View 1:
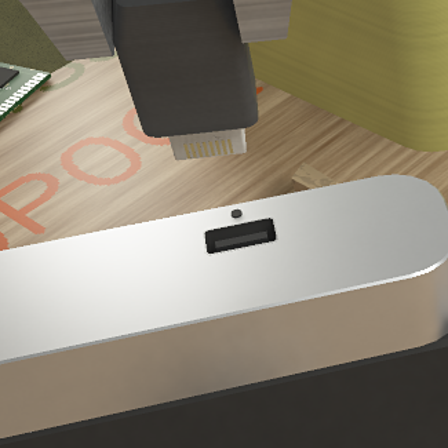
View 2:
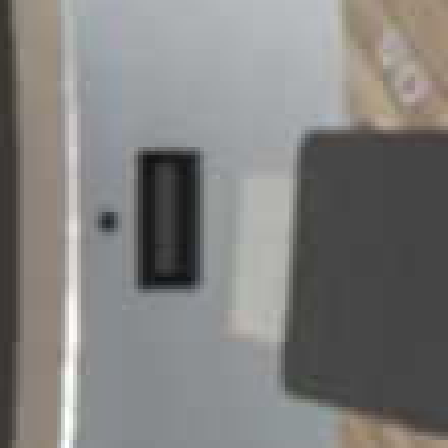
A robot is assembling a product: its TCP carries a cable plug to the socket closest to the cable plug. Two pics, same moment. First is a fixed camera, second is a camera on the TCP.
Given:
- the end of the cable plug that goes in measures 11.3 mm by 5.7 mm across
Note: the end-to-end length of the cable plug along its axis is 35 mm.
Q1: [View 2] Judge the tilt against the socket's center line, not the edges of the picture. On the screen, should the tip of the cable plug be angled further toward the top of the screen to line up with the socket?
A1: Yes

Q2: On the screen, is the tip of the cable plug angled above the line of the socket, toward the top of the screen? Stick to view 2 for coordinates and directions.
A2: No

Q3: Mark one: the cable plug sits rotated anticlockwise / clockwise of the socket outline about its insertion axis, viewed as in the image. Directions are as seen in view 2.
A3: clockwise

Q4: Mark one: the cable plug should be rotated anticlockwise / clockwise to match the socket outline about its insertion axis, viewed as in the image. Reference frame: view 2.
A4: anticlockwise

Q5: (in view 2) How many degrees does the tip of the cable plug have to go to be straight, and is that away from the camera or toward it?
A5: 14.7°, away from the camera

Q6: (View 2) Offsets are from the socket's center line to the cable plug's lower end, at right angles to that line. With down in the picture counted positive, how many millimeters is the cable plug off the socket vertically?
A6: 1.0 mm
